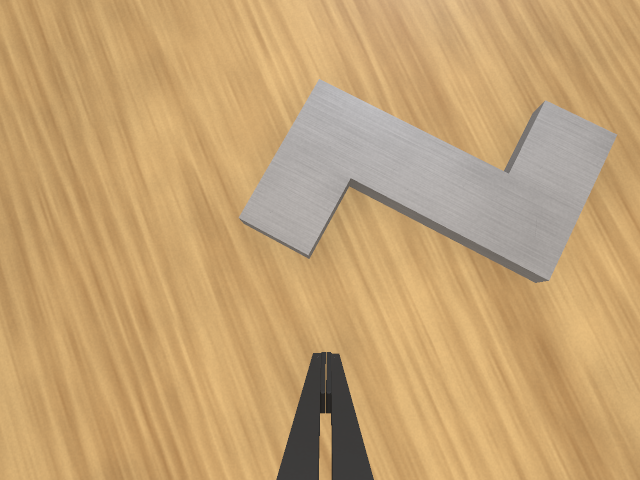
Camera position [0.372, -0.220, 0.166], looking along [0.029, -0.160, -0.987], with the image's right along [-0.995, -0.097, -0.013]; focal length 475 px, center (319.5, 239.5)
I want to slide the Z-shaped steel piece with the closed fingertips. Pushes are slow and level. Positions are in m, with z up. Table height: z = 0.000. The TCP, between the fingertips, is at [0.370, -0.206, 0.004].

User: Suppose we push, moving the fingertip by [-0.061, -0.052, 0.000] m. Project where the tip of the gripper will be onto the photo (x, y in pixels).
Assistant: [517, 225]

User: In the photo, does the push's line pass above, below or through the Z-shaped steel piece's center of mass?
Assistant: Below it

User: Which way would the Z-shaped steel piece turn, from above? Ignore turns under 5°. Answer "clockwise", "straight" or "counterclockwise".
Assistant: counterclockwise
